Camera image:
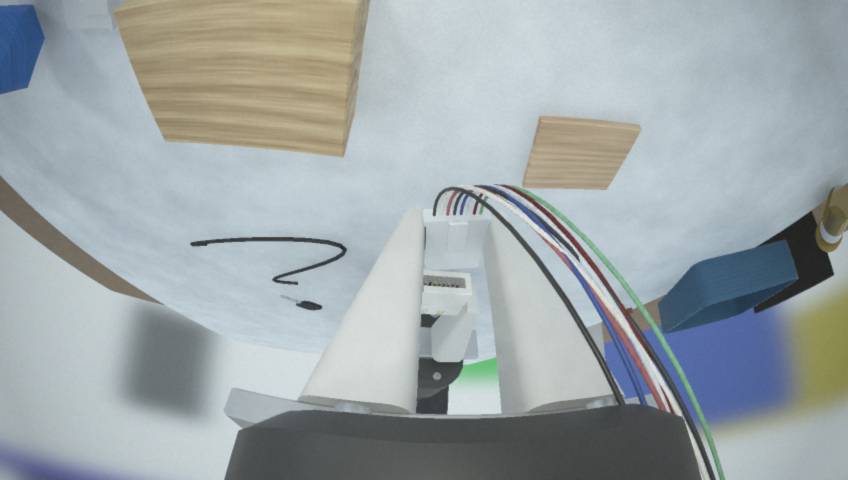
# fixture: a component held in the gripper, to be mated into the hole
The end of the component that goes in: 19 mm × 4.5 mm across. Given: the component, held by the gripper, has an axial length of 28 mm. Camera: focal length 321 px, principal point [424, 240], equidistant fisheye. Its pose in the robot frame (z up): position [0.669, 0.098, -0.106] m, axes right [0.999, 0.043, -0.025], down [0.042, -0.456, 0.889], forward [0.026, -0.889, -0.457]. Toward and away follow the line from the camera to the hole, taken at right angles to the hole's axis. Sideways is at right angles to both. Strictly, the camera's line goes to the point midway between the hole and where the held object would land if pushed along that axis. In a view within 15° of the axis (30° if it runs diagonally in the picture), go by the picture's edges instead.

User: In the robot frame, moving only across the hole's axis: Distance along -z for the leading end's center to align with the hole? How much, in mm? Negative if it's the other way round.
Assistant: 3
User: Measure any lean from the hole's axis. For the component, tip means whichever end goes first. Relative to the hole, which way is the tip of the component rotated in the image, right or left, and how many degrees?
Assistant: Right, 10 degrees
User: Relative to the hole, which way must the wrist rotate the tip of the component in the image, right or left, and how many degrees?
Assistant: Left, 10 degrees
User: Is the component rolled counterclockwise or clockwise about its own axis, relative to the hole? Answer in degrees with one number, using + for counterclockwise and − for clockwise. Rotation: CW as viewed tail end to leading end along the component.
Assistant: 2
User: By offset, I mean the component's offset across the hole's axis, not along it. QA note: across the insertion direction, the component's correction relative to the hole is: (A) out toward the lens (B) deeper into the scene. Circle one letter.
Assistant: B
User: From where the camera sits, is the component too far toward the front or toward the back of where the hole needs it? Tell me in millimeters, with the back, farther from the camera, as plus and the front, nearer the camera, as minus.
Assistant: -3 mm
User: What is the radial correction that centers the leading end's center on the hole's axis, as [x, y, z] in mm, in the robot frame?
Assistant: [1.5, -0.8, -3.0]
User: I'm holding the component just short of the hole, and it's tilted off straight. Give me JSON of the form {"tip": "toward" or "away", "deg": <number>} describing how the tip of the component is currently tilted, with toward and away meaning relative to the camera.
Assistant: {"tip": "away", "deg": 5}
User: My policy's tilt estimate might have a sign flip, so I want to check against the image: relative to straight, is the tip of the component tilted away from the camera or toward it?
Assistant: The tip is tilted away from the camera.
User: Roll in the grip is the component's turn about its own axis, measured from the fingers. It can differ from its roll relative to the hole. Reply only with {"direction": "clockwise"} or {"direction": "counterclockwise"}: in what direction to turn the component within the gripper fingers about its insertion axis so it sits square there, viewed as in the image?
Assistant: {"direction": "clockwise"}
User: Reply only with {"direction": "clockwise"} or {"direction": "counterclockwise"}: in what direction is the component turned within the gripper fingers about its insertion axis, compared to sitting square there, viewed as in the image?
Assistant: {"direction": "counterclockwise"}
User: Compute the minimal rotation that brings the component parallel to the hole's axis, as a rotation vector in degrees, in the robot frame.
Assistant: [0, -2, -11]
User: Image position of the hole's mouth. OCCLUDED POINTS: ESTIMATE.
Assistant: [443, 281]
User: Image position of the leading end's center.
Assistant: [451, 264]
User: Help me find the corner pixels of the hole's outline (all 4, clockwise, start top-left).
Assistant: [420, 274], [465, 277], [466, 288], [420, 285]
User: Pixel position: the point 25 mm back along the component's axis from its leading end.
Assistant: [456, 220]
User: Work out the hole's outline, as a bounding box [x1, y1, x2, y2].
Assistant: [420, 274, 466, 288]
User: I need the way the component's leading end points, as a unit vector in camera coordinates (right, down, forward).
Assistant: [0.00, 0.60, 0.80]
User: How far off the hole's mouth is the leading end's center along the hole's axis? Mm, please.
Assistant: 18 mm
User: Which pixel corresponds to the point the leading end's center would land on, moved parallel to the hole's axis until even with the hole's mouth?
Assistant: [439, 287]
